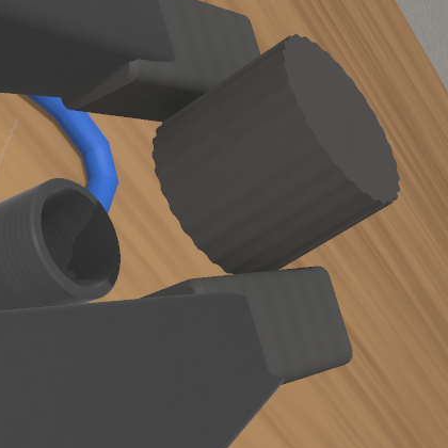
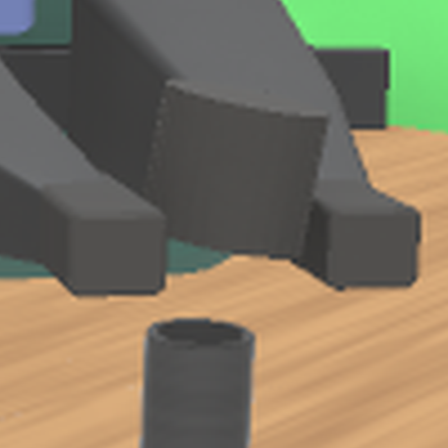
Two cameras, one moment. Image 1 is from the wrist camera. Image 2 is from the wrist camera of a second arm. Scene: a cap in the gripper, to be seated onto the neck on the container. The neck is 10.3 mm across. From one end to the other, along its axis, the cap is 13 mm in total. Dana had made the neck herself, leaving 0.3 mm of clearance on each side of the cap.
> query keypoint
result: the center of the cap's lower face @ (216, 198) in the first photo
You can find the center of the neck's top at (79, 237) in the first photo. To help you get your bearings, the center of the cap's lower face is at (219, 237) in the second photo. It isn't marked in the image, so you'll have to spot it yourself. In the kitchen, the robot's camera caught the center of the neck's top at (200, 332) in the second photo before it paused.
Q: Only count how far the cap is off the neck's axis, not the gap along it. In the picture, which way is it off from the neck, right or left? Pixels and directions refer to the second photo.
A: right
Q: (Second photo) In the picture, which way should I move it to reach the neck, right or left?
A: left
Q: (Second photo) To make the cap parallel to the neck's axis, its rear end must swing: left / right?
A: Left
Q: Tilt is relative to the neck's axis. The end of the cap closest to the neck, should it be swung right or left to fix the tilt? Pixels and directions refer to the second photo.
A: It should be swung right.
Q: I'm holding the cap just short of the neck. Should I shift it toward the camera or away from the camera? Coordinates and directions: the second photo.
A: I should shift it away from the camera.
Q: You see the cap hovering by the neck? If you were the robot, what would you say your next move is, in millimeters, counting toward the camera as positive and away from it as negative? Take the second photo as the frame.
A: -4.9 mm
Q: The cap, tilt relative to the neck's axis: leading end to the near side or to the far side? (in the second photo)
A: Near side
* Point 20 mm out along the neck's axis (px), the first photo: (288, 148)
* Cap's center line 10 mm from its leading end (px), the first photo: (314, 136)
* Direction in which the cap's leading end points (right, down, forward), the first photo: [-0.81, 0.48, 0.34]
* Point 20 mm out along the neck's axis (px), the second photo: (210, 119)
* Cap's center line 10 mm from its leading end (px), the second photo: (242, 128)
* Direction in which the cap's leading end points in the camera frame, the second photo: [-0.20, 0.97, 0.11]
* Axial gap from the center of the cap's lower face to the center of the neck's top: 10.2 mm
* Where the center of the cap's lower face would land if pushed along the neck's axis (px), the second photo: (214, 346)
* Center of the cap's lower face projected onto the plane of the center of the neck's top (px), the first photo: (118, 239)
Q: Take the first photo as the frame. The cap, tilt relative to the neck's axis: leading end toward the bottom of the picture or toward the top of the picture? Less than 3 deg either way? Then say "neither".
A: Down
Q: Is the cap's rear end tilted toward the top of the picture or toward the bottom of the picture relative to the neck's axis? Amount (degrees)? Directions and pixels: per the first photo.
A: 9 deg up
